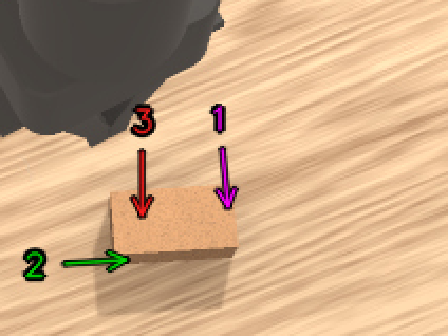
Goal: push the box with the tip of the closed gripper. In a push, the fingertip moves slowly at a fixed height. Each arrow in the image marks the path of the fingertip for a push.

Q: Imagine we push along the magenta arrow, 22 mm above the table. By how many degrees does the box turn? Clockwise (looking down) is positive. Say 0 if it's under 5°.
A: 32
